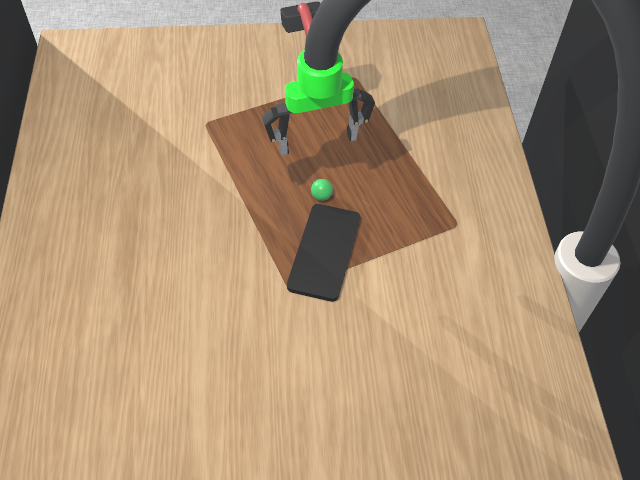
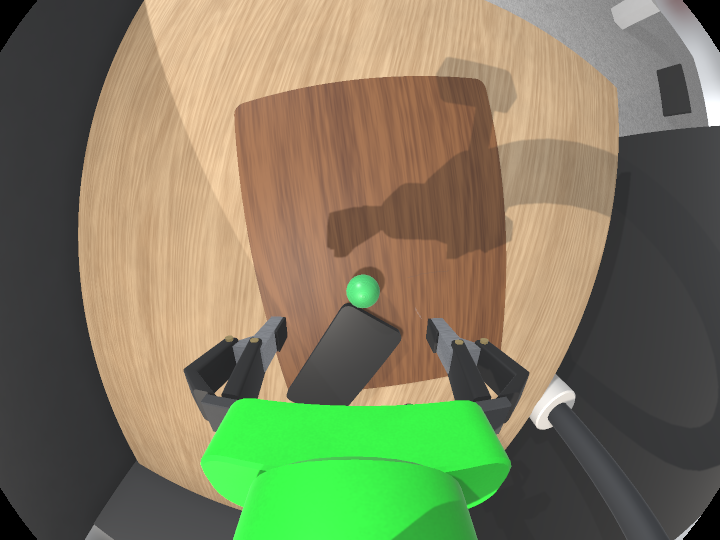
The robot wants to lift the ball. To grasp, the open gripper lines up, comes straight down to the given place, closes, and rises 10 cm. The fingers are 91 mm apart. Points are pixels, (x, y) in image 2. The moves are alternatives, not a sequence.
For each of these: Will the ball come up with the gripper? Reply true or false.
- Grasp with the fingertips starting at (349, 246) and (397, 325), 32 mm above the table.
false
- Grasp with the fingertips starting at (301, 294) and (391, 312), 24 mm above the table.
false
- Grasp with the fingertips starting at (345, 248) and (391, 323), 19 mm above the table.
true
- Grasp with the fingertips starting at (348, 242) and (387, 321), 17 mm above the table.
true
